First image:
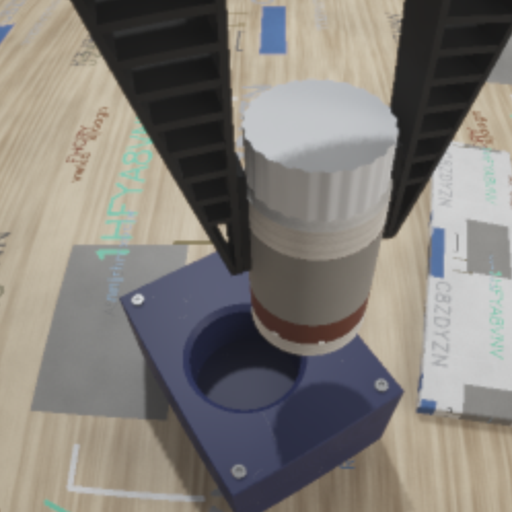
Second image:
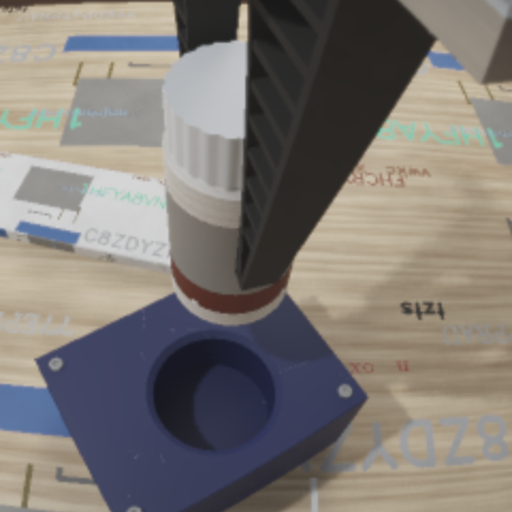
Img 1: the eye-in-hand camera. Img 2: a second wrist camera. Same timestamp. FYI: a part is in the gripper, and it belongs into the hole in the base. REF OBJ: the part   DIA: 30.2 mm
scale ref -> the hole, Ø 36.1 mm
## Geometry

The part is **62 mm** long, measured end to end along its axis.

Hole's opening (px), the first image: (244, 355)
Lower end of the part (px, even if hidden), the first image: (308, 309)
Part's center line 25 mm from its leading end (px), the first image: (312, 250)
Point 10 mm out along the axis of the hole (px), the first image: (243, 340)
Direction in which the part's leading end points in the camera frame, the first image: [0.01, 0.62, 0.79]
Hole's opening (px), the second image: (214, 389)
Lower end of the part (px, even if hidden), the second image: (230, 277)
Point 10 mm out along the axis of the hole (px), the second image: (215, 376)
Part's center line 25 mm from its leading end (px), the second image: (234, 217)
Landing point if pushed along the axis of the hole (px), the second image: (224, 333)
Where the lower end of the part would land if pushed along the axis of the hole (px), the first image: (303, 363)
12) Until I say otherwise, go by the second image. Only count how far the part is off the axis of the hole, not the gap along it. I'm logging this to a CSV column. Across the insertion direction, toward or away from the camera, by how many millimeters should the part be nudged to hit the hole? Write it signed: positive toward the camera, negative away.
18.8
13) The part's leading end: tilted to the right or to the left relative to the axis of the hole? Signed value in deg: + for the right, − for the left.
0
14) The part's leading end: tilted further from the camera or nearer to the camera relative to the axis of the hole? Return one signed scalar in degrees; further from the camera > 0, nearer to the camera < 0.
1
